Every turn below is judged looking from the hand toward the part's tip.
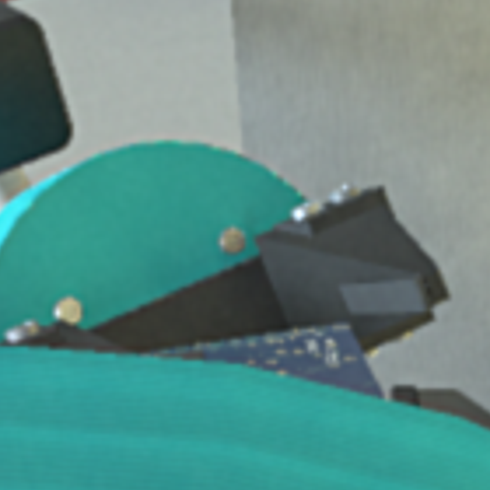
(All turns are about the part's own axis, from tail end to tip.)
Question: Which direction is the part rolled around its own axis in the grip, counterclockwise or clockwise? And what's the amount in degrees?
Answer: counterclockwise, 8°
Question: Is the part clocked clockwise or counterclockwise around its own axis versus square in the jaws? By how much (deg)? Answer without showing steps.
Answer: counterclockwise, 8°
